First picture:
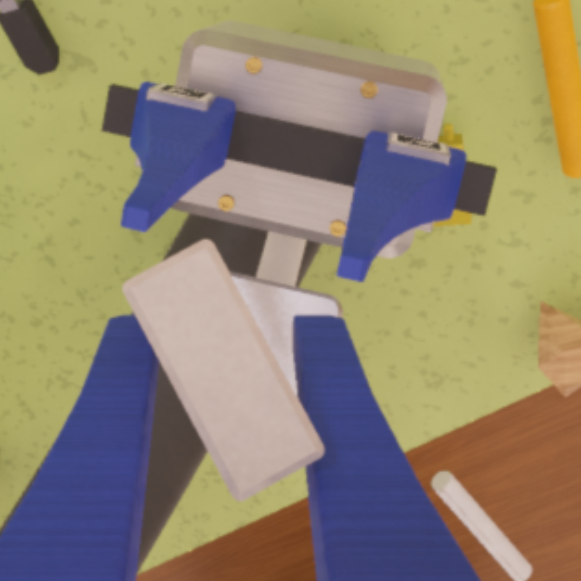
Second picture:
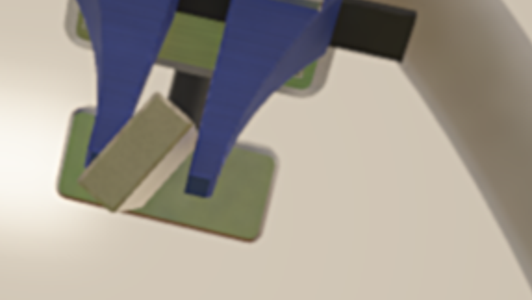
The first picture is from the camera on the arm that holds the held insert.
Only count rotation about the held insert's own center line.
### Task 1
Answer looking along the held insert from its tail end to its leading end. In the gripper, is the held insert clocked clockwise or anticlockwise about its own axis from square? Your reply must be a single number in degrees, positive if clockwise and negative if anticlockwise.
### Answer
-28.5

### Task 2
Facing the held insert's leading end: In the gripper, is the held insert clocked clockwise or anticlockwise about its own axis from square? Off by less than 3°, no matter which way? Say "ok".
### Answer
Clockwise
